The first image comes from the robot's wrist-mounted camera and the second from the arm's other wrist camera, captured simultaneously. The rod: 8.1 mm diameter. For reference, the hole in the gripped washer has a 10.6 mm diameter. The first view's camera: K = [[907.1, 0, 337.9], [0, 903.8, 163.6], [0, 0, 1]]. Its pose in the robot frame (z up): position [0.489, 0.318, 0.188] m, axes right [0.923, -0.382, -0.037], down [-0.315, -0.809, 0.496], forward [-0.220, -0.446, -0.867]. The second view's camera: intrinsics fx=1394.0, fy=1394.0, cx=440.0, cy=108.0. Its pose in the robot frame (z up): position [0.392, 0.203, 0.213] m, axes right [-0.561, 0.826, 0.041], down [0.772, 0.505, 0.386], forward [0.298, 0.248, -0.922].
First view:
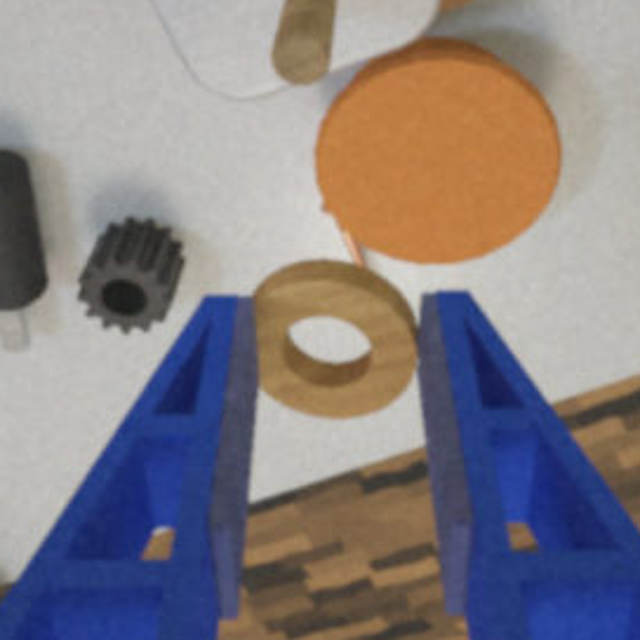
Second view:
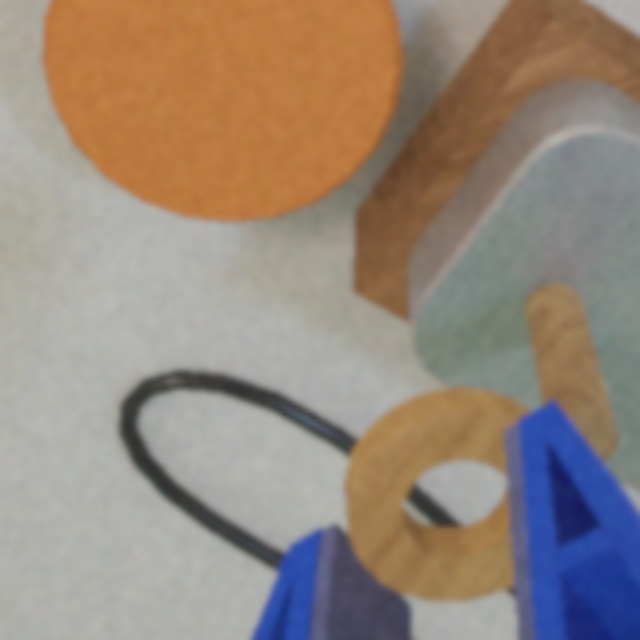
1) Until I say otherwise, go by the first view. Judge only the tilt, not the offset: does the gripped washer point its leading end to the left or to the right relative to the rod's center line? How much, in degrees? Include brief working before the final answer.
Leading end at x=331, y=328
10 mm back along its center line: x=319, y=387
If it were straight, that would be at x=327, y=387
The difference has a component of 8.5 px to the left
At about 9.11 px/mm, that's 8.5 / 9.11 = 0.9 mm
Its tail end leans asin(0.9 / 10) = 5° that way, so its leading end points to the right
Answer: Right, 5 deg

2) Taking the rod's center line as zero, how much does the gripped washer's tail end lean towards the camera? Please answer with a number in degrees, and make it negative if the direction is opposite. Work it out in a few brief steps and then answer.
Leading end at x=331, y=328
10 mm back along its center line: x=319, y=387
If it were straight, that would be at x=327, y=387
The difference has a component of 0.8 px further from the camera
At about 6.77 px/mm, that's 0.8 / 6.77 = 0.1 mm
Its tail end leans asin(0.1 / 10) = 1° that way, so its leading end points nearer to the camera
Answer: -1

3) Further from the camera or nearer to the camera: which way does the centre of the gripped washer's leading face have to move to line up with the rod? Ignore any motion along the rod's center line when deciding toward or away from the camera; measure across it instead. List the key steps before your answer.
The first view: leading end at x=331, y=328, rod at x=300, y=60
The second view: leading end at x=453, y=481, rod at x=584, y=444
Let g be the gap along the axis, d the offset away from the first view's camera, and s the offset to the right in the first view
s ≈ 7.8 mm
In the first view it looks 30.6 mm out along the axis: 0.4 g + 0.91 d - 0.07 s = 30.6
In the second view it looks 0.8 mm out along the axis: 0.6 g - 0.77 d + 0.2 s = 0.8
Solving: g = 27.3 mm, d = 22.2 mm
Answer: Nearer

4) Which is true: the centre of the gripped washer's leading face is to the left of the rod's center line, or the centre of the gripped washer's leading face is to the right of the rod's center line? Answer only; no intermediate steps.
Right

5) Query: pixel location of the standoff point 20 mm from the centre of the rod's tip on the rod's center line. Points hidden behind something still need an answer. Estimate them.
x=287, y=129

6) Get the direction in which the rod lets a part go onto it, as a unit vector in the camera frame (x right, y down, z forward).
[0.04, -0.50, 0.87]

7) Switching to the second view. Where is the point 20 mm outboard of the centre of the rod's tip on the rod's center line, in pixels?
x=610, y=560

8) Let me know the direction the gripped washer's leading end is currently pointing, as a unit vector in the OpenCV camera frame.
[-0.12, -0.33, 0.93]

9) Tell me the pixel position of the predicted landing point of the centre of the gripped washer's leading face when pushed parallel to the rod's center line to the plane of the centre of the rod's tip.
x=441, y=329

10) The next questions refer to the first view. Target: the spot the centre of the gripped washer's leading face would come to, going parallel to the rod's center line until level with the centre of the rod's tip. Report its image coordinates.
x=339, y=206

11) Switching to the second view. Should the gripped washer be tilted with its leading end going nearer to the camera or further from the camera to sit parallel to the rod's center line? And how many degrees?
Nearer, 2 deg
